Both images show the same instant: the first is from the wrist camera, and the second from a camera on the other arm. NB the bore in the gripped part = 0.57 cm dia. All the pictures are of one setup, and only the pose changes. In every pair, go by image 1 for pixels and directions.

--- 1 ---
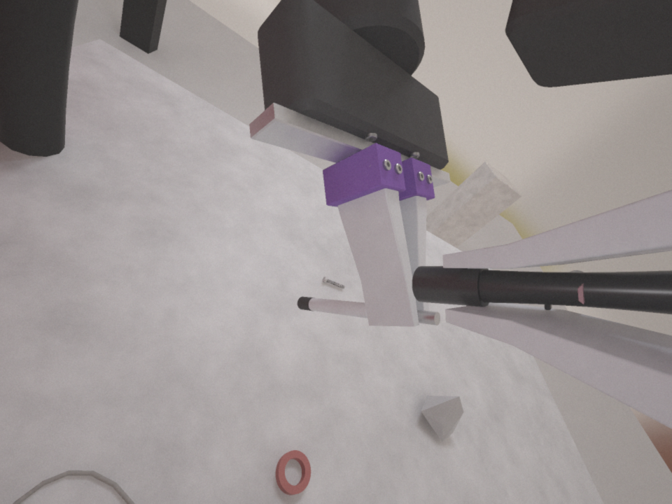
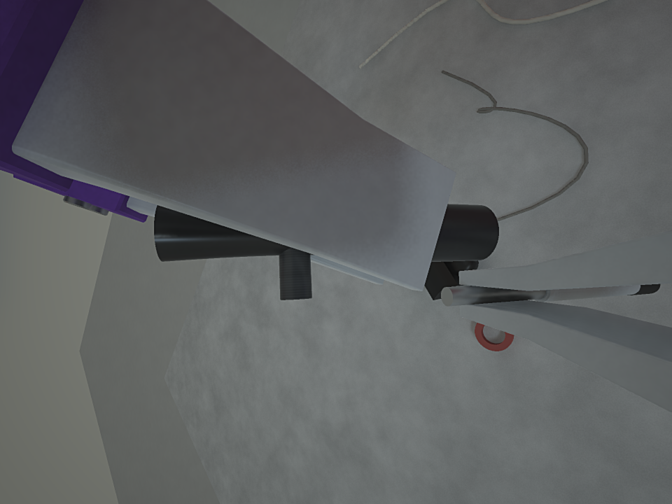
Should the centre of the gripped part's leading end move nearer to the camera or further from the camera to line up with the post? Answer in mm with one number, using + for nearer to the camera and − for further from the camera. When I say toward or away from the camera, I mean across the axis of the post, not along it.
-19.0
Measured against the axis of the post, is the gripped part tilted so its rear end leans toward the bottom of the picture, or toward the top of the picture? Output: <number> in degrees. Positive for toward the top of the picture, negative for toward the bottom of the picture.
0
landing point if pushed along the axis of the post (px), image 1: [414, 283]

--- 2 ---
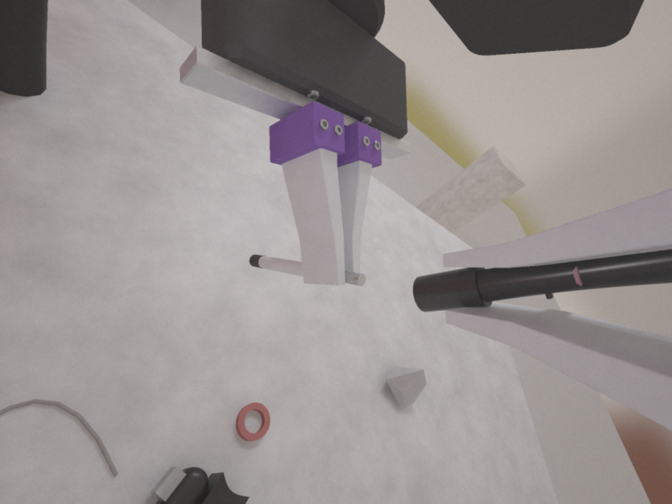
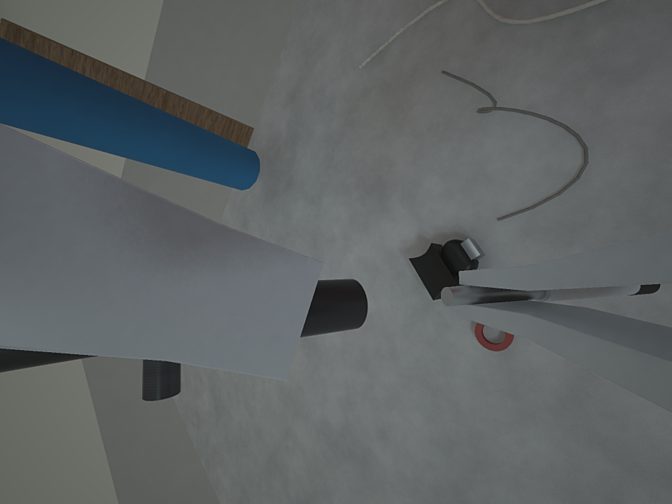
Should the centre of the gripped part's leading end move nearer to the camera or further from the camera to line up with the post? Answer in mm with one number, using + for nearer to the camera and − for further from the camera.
0.5
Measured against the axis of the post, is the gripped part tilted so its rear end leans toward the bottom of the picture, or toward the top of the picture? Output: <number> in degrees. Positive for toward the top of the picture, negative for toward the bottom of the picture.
16
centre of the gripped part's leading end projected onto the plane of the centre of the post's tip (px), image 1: [362, 282]

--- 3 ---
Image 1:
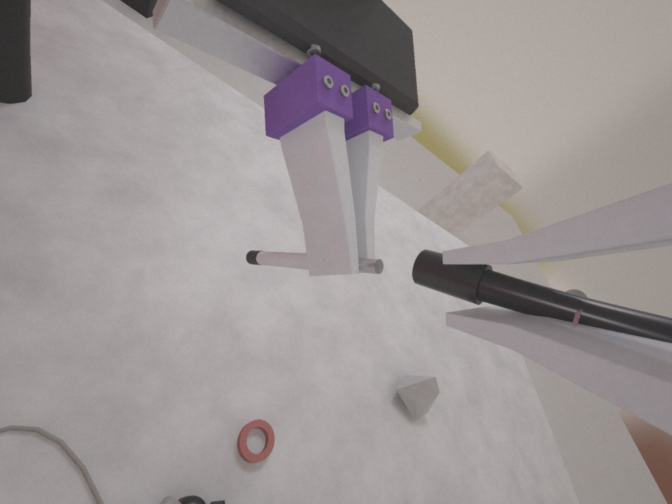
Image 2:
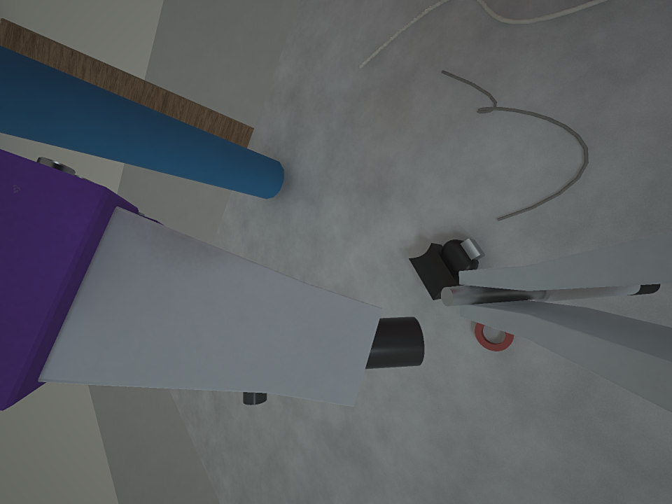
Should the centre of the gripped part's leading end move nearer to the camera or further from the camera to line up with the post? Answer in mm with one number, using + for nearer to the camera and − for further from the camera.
11.2
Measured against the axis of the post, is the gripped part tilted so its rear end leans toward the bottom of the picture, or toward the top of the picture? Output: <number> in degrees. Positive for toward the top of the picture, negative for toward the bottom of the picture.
-12
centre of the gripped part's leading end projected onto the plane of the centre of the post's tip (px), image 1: [396, 265]
